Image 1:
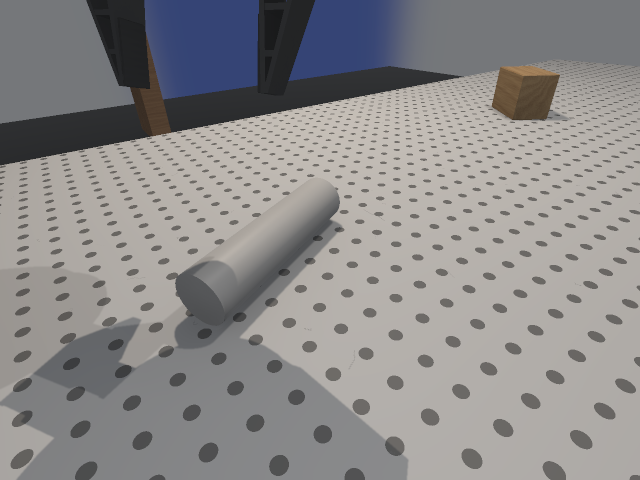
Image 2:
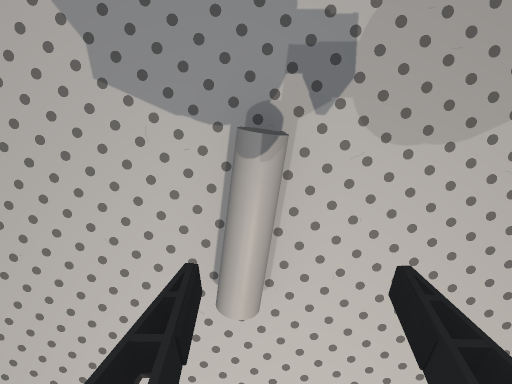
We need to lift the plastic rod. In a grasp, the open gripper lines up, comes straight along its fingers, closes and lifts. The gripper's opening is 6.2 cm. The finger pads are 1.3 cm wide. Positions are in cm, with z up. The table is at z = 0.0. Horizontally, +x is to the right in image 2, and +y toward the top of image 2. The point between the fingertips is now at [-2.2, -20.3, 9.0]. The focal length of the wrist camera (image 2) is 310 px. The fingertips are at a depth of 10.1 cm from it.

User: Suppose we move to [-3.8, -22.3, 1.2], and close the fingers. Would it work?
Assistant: Yes.

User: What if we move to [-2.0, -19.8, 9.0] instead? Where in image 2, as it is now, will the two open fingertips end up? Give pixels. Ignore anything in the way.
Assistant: [205, 265] and [399, 267]

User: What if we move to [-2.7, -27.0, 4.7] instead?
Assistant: [214, 347] and [333, 349]

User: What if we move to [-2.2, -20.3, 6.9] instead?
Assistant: [211, 248] and [370, 250]

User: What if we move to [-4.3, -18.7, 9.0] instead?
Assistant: [129, 232] and [327, 233]

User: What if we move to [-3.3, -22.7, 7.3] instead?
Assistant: [184, 307] and [339, 309]

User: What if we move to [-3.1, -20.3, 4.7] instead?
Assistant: [198, 226] and [333, 227]

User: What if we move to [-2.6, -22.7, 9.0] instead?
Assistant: [191, 339] and [370, 342]
